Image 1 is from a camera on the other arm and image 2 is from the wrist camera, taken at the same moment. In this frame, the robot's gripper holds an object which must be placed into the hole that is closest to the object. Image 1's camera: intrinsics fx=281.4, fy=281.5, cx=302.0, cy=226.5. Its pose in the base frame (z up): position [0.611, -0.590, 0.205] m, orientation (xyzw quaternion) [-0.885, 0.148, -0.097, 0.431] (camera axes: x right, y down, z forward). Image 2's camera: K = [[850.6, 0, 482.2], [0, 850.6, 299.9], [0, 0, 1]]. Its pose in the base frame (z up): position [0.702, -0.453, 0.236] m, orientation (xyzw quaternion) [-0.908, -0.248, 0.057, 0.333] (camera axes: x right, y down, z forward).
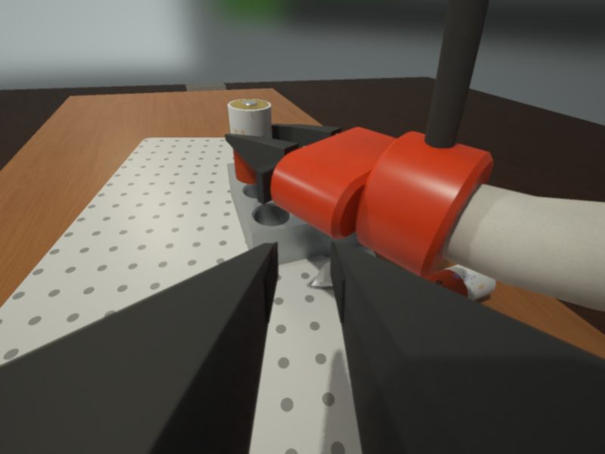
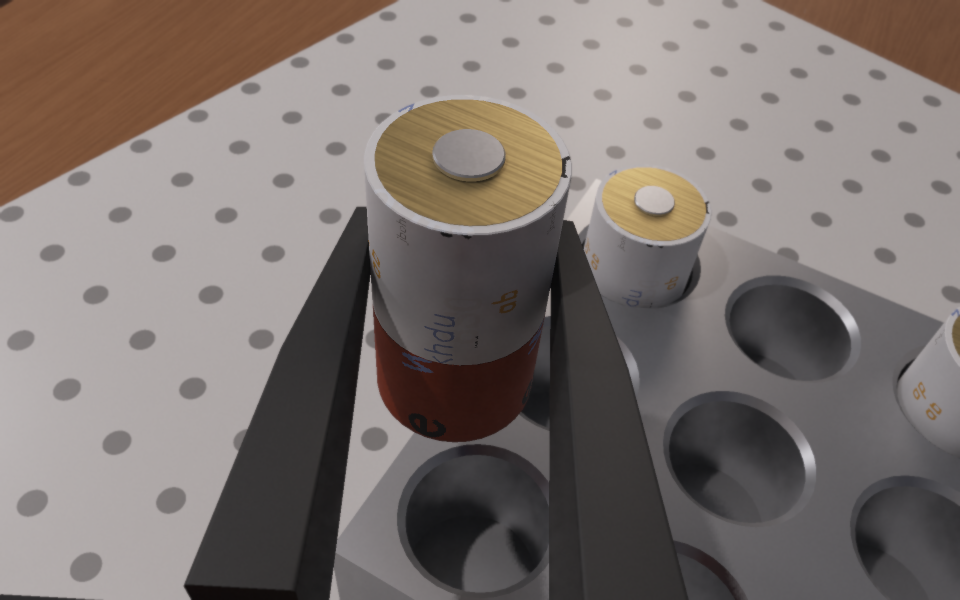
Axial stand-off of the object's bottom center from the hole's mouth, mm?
39.1 mm

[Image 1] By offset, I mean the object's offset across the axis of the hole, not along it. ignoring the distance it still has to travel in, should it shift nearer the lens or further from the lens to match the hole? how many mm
nearer the lens, 5.1 mm

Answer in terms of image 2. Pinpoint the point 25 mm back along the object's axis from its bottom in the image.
(459, 301)

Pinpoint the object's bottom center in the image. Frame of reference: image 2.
(454, 375)

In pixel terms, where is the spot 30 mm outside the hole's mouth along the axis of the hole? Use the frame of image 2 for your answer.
(487, 454)

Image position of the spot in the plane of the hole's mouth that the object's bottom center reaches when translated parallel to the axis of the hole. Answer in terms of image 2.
(448, 464)

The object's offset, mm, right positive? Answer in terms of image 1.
-14.9 mm

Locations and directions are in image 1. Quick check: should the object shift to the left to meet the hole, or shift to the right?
It should shift to the right.

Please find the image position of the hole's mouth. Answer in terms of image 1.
(272, 213)

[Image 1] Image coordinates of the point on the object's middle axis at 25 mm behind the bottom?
(252, 149)

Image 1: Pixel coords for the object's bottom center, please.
(254, 175)

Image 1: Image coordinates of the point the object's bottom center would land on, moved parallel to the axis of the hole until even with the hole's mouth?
(256, 211)

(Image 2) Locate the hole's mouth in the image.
(479, 516)
